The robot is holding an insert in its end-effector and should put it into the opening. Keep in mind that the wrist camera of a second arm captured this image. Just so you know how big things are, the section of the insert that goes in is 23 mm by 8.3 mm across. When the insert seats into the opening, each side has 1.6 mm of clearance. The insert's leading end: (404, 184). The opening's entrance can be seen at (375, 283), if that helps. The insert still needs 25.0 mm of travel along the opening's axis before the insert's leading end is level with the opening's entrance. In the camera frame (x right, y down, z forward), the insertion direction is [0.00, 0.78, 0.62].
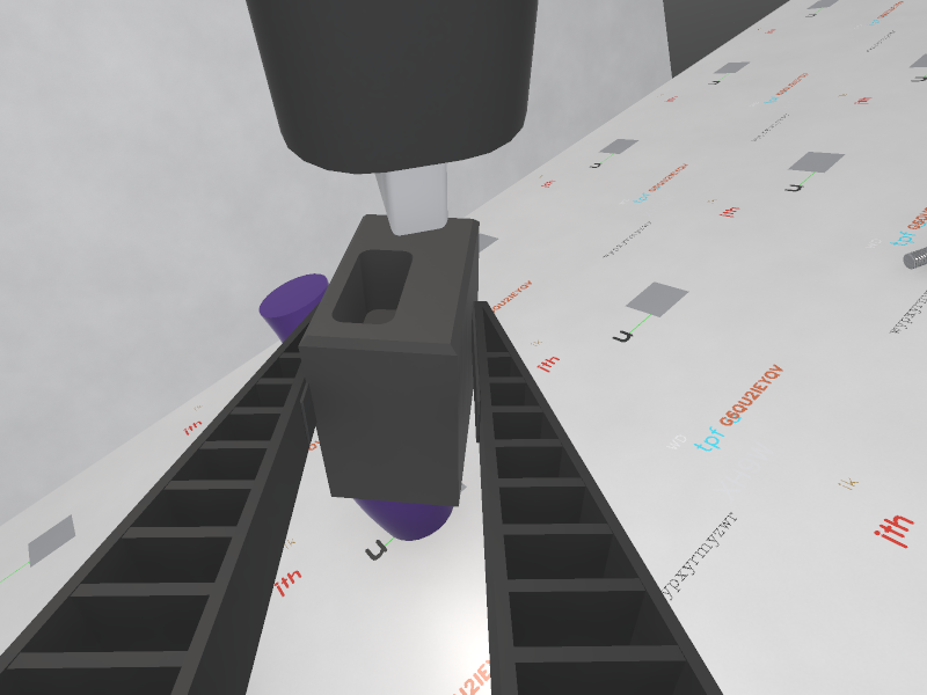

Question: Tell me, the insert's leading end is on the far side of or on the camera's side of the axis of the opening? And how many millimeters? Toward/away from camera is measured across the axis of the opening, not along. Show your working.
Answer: Tip at (404, 184), opening at (375, 283)
Gap along the axis ≈ 25.0 mm
Pushed straight in, it lands at (413, 316)
Its miss has a component of 35.7 px towards the camera
Scale that way ≈ 2.97 px/mm
Offset = 35.7 / 2.97 = 12.0 mm
=> camera's side, 12.0 mm
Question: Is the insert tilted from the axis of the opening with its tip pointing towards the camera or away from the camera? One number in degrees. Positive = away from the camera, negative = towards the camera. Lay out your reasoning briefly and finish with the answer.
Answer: If it were straight, the insert would be seen about 67° from end-on
It's seen about 52° from end-on
Its back end leans 67 - 52 = 15° towards the camera, so its tip points away from the camera
=> 15
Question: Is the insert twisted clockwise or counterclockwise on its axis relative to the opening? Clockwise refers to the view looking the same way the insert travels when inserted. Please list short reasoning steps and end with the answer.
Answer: Across its tip, its midline runs from (379, 189) to (429, 180)
Matched to the opening, that would run from (379, 183) to (430, 186)
So it's rolled about 21° counterclockwise
=> counterclockwise
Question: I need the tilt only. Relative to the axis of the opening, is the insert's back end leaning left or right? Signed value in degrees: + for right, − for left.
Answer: -1
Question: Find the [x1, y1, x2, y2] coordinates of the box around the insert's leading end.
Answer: [367, 140, 447, 236]
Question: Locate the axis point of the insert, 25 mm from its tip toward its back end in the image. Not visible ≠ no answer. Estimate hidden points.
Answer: (390, 17)
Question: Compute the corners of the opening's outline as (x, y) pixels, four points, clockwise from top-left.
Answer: (361, 249), (415, 251), (391, 325), (328, 321)
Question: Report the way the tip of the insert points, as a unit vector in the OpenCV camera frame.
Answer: [-0.01, 0.60, 0.80]
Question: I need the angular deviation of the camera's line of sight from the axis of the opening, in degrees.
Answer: 58°
